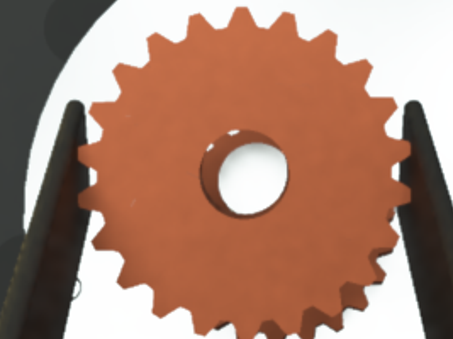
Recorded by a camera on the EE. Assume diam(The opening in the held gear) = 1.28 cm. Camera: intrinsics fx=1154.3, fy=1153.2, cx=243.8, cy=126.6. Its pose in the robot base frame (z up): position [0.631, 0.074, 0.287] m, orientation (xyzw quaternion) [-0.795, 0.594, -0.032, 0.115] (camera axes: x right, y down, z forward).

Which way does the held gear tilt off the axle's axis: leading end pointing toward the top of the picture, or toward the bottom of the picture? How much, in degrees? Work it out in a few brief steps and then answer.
Leading end at (244, 170)
10 mm back along its center line: (244, 175)
If it were straight, that would be at (238, 157)
The difference has a component of 17.1 px toward the bottom of the picture
At about 6.95 px/mm, that's 17.1 / 6.95 = 2.5 mm
Its top leans asin(2.5 / 10) = 14° that way, so its leading end points toward the top of the picture
=> 14 deg up
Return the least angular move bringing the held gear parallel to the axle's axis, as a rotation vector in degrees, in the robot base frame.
[-9, 12, 0]
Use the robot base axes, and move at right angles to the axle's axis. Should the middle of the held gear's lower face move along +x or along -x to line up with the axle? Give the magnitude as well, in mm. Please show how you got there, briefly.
Move right ≈ 1.2 mm, along [0.29, -0.96, 0.00]
Move toward the bottom of the picture ≈ 0.1 mm, along [-0.96, -0.29, 0.00]
x: 1.2 × 0.29 + 0.1 × -0.96 = 0.3 mm
=> 0.3 mm +x
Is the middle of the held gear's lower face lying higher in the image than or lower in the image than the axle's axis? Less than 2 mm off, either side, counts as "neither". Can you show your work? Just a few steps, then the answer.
Leading end at (244, 170), axle at (256, 179)
Gap along the axis ≈ 7.6 mm
Pushed straight on, it lands at (248, 179)
Its miss has a component of 0.3 px toward the top of the picture
Scale that way ≈ 6.3 px/mm
Offset = 0.3 / 6.3 = 0.0 mm
=> neither
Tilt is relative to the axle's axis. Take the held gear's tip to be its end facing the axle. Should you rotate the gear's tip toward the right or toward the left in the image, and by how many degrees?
Toward the right, 5°
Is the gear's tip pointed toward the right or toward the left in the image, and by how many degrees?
Toward the left, 5°
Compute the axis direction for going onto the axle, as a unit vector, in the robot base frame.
[0.00, 0.00, -1.00]
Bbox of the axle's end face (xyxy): [218, 143, 293, 217]
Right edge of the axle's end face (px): (293, 179)
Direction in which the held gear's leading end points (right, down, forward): [0.00, -0.02, 1.00]
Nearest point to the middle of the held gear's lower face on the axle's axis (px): (252, 170)
